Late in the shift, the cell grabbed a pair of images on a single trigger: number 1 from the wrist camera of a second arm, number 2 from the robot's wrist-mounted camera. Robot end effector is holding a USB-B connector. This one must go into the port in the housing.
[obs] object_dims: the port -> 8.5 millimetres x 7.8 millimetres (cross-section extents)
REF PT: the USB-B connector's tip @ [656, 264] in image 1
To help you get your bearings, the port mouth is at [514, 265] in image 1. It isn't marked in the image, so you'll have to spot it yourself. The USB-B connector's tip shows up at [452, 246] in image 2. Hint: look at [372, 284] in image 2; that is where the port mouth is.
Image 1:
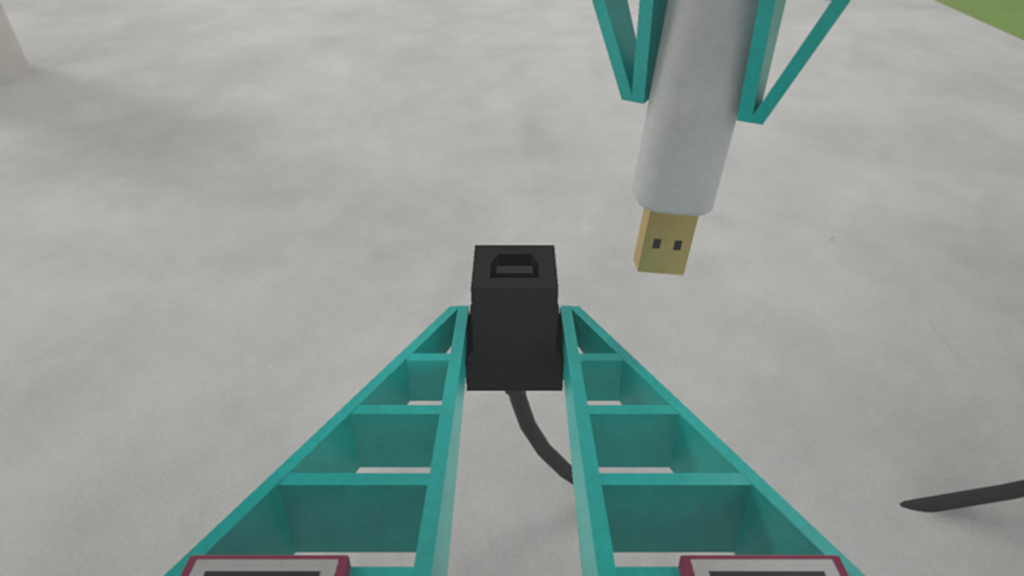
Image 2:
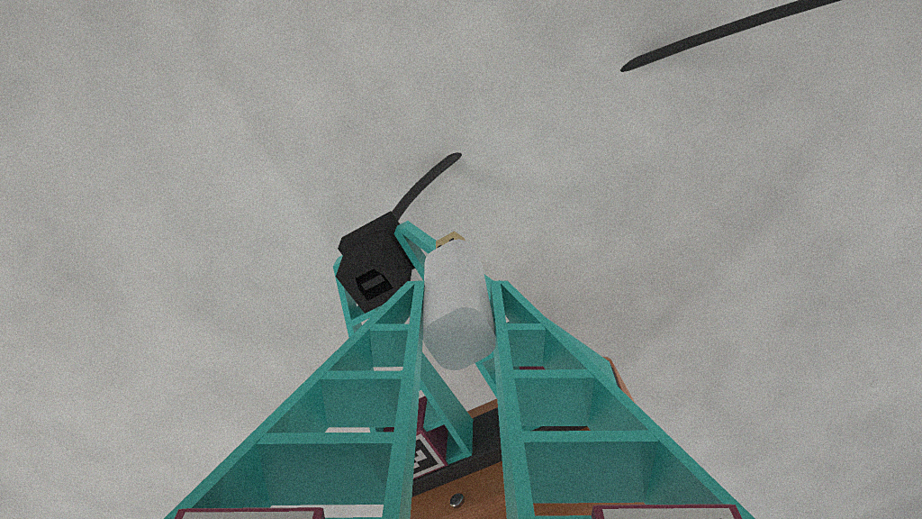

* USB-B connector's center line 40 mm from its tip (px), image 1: [711, 21]
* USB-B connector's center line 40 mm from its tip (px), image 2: [458, 320]
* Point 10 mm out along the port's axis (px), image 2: [367, 304]
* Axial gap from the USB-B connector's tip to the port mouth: 0.7 mm
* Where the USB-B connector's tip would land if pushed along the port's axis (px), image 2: [452, 245]
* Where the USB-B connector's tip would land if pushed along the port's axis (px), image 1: [655, 267]
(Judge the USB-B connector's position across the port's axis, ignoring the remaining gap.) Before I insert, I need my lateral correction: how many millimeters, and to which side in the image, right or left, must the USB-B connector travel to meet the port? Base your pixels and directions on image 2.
19.7 mm, left
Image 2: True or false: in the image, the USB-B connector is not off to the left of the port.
True
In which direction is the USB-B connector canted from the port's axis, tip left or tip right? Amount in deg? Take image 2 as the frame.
Left, 1.2°
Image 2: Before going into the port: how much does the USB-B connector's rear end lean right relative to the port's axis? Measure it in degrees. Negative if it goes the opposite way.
+1.2
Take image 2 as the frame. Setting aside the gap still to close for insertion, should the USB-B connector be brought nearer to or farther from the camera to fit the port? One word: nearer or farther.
farther
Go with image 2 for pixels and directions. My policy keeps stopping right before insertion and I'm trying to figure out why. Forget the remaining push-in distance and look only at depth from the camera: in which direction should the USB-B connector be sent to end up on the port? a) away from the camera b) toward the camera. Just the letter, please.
a
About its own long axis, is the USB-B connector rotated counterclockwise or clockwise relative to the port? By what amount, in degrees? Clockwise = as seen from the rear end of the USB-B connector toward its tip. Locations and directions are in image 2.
Clockwise, 0.1°
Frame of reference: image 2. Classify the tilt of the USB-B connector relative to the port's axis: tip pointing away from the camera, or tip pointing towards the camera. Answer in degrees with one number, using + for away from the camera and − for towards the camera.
+7.0
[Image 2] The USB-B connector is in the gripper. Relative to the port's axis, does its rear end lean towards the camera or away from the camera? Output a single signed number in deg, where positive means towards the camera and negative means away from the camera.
+7.0
